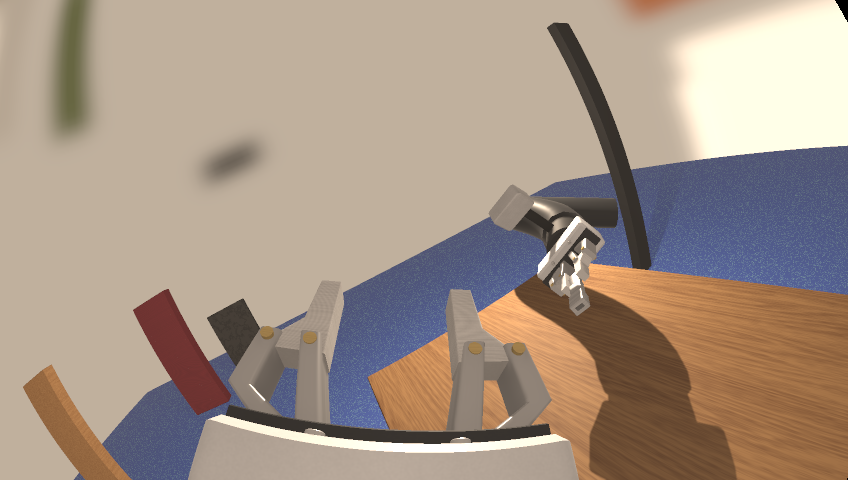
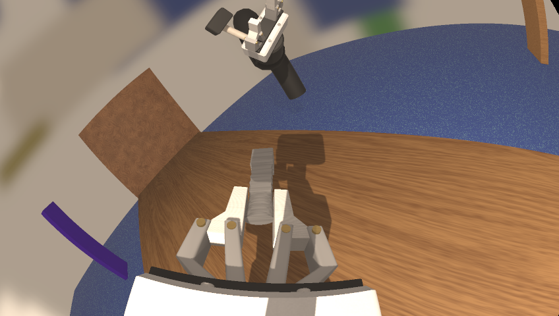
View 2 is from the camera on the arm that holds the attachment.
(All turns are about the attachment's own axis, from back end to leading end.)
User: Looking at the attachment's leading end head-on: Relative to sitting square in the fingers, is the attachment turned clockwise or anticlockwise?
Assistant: clockwise
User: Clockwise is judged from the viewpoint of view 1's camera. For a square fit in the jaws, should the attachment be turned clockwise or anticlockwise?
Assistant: anticlockwise
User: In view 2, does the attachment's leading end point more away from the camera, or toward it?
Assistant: away
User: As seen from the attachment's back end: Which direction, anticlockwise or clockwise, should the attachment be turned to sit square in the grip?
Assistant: clockwise
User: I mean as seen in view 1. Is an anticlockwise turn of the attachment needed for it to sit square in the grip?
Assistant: yes
